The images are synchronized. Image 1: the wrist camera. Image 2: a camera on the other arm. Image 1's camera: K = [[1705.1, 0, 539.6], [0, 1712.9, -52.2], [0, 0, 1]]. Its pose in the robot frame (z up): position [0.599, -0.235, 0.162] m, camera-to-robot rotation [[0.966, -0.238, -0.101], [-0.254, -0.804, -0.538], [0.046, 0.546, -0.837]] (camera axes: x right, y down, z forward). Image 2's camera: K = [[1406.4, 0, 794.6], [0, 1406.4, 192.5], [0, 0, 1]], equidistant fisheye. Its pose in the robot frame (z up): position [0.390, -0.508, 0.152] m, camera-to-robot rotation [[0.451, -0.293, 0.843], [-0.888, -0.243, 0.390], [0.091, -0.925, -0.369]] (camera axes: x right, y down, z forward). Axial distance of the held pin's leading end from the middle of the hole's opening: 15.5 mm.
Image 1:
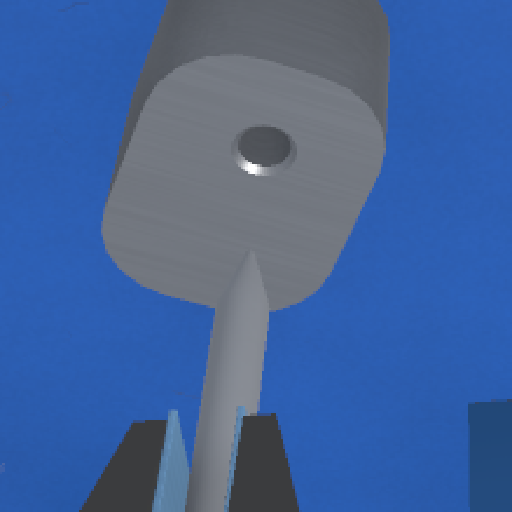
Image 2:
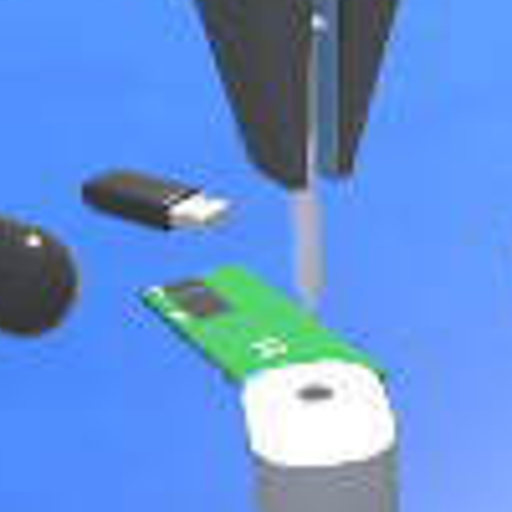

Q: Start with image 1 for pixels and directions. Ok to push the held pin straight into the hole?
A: Yes. It's lined up and straight, so push it straight in.

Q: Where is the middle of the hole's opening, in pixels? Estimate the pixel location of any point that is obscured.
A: (264, 150)

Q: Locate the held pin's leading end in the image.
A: (250, 253)

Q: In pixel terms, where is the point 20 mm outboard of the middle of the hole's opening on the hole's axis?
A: (245, 284)

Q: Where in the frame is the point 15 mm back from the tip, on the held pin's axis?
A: (234, 367)

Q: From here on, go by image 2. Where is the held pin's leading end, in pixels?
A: (310, 318)

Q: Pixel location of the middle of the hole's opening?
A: (315, 393)

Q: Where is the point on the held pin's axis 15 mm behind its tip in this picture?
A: (306, 241)

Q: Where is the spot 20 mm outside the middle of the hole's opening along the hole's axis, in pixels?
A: (308, 295)

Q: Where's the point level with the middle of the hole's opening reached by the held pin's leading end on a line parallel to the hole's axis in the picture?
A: (315, 393)

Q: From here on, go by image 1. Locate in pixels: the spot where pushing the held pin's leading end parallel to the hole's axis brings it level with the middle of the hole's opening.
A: (264, 151)
